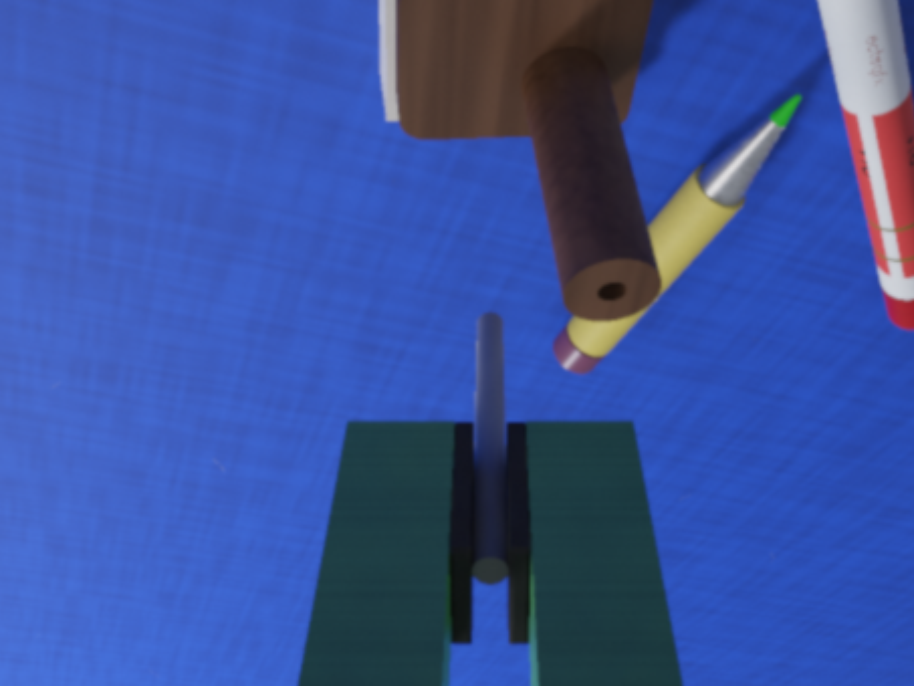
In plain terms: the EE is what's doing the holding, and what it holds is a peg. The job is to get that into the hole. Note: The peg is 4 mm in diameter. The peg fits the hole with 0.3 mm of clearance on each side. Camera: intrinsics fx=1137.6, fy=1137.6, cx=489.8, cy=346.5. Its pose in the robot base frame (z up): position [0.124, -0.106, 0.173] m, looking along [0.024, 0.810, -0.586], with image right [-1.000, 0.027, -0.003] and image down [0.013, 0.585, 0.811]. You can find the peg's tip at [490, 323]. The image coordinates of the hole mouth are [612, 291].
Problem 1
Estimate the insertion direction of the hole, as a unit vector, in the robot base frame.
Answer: [0.12, -0.01, -0.99]
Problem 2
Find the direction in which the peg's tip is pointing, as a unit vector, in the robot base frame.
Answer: [0.01, 0.39, -0.92]
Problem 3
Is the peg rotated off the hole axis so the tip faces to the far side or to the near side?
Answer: far side
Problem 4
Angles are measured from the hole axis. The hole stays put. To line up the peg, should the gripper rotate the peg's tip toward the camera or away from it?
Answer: Rotate the tip 24° toward the camera.
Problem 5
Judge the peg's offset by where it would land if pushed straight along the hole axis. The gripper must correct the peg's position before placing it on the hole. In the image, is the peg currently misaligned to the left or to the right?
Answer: To the left
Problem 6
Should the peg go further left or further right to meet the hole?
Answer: right
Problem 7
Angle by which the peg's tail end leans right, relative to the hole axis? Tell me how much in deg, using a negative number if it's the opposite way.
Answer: -3
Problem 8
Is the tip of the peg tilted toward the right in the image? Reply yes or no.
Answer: yes
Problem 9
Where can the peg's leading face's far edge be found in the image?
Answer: [492, 334]
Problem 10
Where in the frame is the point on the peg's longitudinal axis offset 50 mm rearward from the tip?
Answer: [490, 543]
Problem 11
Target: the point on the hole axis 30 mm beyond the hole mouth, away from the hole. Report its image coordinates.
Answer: [651, 461]
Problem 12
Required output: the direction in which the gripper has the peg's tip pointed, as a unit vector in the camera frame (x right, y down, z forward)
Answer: [0.00, -0.52, 0.86]
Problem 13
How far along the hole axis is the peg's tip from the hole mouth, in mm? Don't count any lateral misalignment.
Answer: 3 mm
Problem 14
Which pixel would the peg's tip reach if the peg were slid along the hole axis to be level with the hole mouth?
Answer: [487, 307]
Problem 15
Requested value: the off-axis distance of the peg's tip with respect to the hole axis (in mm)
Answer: 19 mm
